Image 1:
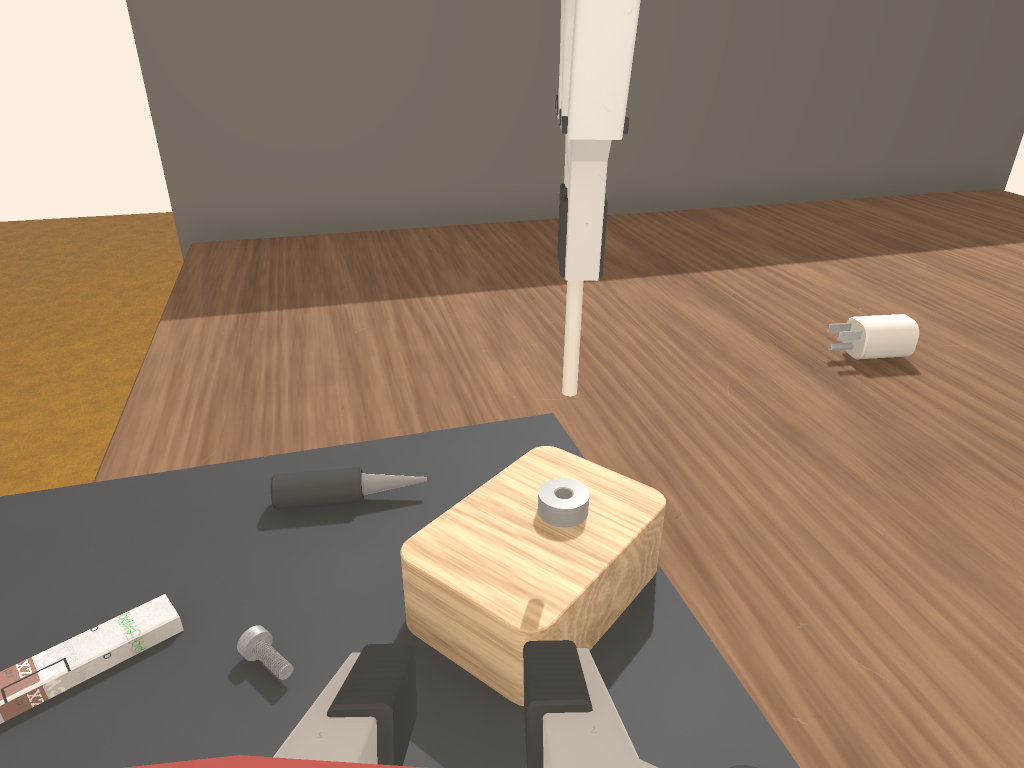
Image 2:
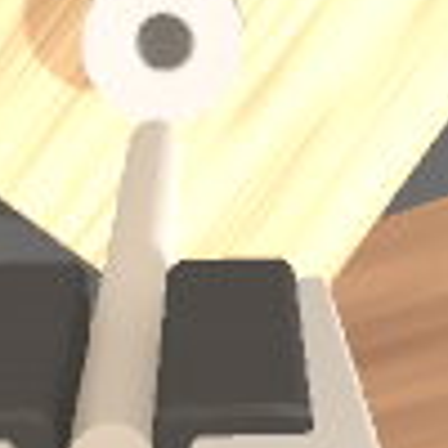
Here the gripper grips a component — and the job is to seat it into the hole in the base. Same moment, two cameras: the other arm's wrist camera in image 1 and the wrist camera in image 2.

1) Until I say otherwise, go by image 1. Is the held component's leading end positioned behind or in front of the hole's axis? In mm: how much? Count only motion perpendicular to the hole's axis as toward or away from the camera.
behind, 1 mm
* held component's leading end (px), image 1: (569, 392)
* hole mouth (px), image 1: (563, 493)
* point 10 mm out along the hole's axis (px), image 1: (564, 471)
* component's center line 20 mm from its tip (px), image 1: (572, 341)
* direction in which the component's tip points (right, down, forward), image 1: [-0.01, 0.88, 0.47]
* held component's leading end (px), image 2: (155, 147)
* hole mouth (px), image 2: (162, 42)
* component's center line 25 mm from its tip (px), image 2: (143, 234)
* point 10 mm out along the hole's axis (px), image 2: (160, 62)
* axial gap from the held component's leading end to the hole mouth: 44 mm
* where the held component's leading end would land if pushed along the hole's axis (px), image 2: (169, 44)
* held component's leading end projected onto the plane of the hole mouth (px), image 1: (564, 491)
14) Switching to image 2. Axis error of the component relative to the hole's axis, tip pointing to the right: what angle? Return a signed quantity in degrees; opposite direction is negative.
0
